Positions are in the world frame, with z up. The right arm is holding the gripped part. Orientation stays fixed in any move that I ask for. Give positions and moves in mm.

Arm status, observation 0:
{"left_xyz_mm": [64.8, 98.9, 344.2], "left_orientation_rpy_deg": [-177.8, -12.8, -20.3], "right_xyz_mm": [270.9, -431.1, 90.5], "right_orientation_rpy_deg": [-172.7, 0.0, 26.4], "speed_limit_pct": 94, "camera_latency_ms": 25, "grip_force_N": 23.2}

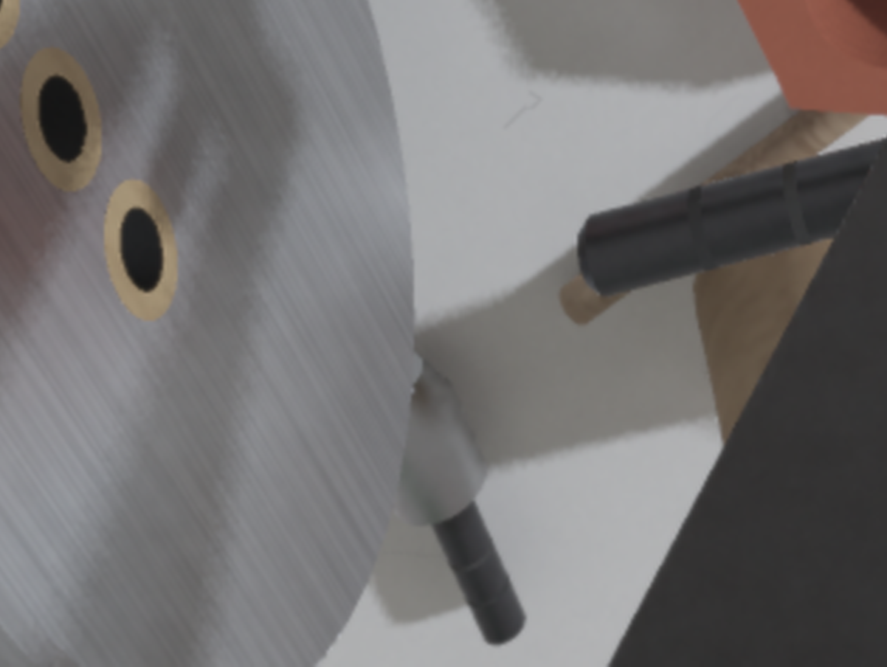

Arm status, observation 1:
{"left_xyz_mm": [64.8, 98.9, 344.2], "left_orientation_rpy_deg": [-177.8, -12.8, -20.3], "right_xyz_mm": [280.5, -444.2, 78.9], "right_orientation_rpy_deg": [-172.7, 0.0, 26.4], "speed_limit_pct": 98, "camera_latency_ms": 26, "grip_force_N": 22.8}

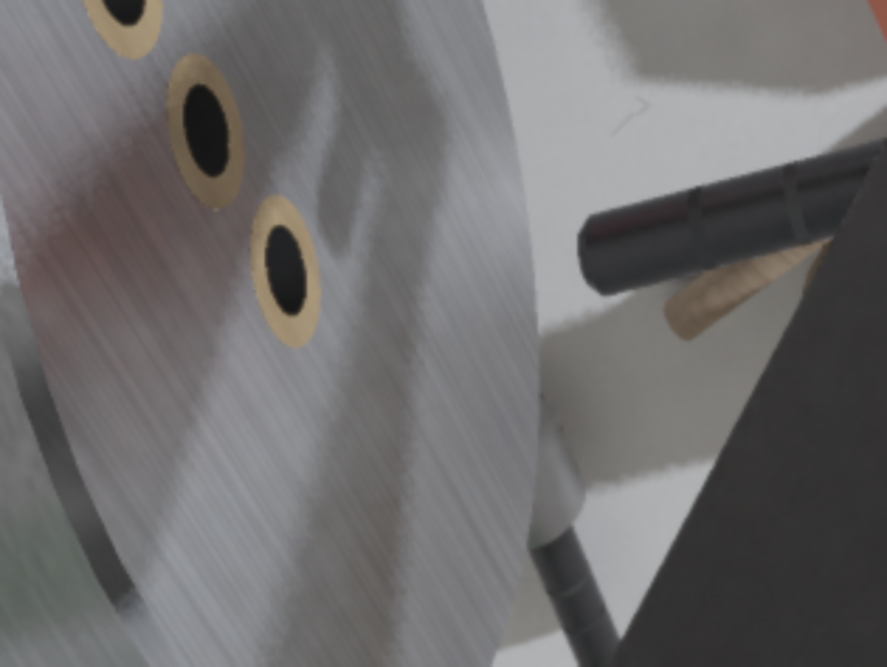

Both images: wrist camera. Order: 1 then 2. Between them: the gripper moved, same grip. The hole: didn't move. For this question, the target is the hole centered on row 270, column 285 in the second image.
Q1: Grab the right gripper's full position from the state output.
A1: [280.5, -444.2, 78.9]
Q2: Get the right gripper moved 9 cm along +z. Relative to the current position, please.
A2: [0.0, 0.0, 90.0]
